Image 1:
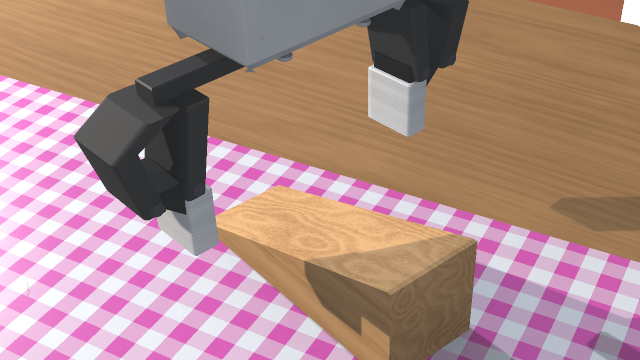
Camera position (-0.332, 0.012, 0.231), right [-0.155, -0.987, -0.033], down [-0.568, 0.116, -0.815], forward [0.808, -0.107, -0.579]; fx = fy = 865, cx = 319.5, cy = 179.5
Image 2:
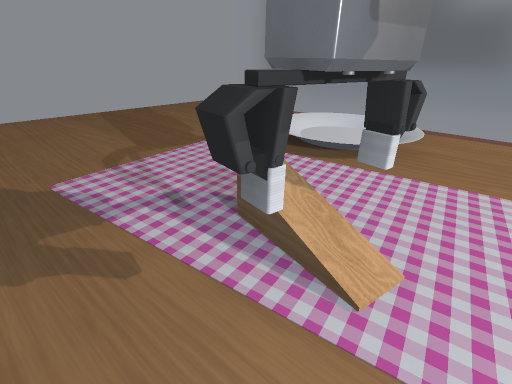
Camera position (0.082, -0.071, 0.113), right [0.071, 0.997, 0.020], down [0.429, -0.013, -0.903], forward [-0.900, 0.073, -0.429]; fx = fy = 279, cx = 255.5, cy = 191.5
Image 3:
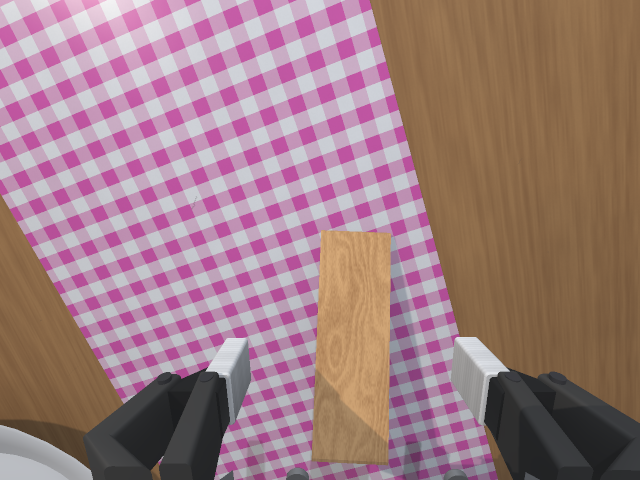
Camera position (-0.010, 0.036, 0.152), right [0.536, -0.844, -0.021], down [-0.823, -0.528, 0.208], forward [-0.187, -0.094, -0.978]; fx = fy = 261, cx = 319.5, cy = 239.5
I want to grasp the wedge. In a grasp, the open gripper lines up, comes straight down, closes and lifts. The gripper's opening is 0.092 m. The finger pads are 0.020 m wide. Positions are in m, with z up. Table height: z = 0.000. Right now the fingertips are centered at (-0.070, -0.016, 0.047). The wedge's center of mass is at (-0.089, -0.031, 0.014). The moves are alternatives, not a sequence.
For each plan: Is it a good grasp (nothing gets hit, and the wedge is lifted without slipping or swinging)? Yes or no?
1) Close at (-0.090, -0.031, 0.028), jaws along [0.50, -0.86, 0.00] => Yes
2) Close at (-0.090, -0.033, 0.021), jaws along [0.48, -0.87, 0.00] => Yes
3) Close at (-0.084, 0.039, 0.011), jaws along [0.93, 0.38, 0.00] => No
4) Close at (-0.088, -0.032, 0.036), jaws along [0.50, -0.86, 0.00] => No
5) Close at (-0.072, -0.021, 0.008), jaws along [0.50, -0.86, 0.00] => Yes
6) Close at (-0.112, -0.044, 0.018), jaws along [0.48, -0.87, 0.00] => Yes
